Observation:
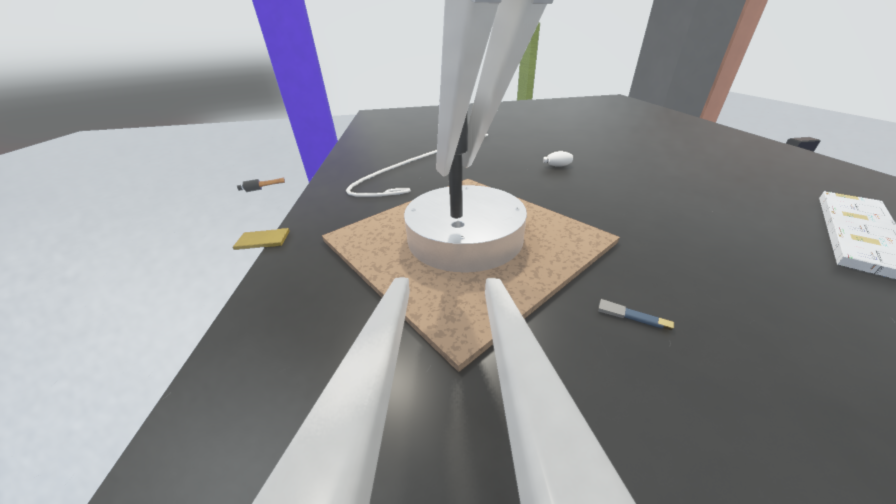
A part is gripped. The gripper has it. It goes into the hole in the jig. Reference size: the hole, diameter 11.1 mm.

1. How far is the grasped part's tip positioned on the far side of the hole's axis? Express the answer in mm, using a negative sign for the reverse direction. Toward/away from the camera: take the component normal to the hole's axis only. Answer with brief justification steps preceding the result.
Tip at (456, 216), hole at (457, 224)
Gap along the axis ≈ 12.2 mm
Pushed straight in, it lands at (456, 229)
Its miss has a component of 5.1 px to the near side
Scale that way ≈ 0.62 px/mm
Offset = 5.1 / 0.62 = 8.2 mm
Final answer: -8.2
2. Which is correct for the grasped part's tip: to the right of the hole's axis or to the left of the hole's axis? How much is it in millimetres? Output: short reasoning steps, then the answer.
Tip at (456, 216), hole at (457, 224)
Gap along the axis ≈ 12.2 mm
Pushed straight in, it lands at (456, 229)
Its miss has a component of 1.0 px left
Scale that way ≈ 1.22 px/mm
Offset = 1.0 / 1.22 = 0.8 mm
Final answer: left, 0.8 mm
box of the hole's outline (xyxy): [451, 221, 464, 227]
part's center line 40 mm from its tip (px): (455, 166)
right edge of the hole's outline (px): (464, 224)
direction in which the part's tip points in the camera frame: [0.04, 0.82, 0.58]
